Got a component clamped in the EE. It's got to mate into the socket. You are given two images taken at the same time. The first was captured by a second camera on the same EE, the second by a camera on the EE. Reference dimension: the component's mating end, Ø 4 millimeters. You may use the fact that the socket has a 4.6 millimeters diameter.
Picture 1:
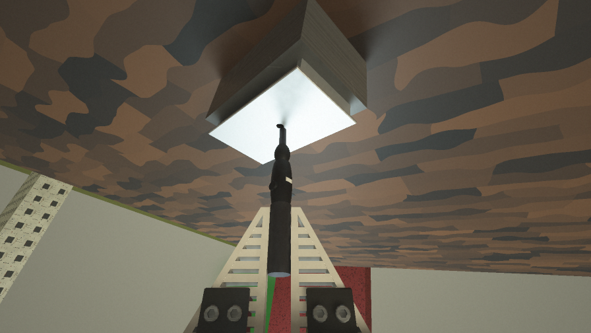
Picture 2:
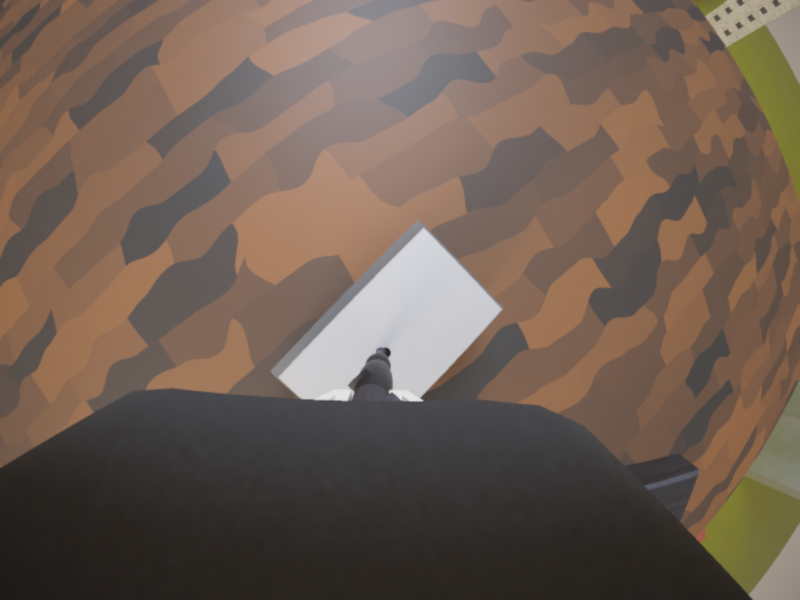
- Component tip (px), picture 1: (282, 129)
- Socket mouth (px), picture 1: (280, 126)
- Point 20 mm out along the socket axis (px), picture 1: (274, 155)
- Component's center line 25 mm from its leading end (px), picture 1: (281, 164)
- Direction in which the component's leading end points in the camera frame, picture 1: [0.00, -0.81, 0.59]
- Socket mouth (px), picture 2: (385, 353)
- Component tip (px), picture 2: (380, 352)
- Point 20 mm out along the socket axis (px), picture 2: (391, 362)
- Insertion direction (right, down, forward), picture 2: [-0.14, -0.01, 0.99]
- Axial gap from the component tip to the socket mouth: 2 mm
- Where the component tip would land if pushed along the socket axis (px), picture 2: (380, 351)
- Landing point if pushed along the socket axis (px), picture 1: (283, 127)

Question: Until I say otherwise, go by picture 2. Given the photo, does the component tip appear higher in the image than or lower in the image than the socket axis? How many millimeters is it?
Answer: 1 mm higher

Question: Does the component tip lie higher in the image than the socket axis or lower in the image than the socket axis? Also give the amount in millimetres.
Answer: 1 mm higher

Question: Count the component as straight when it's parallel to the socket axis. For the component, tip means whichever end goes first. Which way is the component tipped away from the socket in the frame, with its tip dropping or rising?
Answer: rising

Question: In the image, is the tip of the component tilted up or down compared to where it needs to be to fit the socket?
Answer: up

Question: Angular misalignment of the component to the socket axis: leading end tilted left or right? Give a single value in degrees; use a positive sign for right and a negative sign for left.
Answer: 7.8

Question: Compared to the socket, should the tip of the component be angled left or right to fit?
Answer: Left.

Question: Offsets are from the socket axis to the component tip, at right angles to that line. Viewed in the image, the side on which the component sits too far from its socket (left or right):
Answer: Left

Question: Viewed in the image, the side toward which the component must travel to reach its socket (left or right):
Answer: Right
